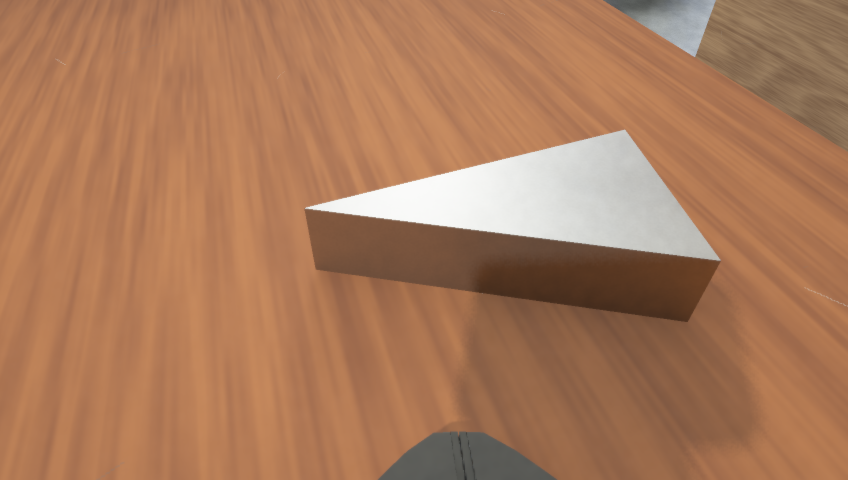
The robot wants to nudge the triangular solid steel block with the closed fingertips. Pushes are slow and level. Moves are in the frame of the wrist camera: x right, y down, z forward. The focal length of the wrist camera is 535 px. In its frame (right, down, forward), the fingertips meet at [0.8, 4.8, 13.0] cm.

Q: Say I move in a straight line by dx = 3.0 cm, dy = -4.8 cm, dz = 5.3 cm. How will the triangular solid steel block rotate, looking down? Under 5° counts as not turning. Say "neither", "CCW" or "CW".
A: neither

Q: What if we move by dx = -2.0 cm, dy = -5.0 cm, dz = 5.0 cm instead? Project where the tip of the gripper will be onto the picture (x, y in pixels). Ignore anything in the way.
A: [388, 235]

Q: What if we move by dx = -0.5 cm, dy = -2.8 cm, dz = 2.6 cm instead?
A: [434, 309]

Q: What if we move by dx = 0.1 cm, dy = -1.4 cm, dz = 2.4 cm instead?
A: [457, 359]
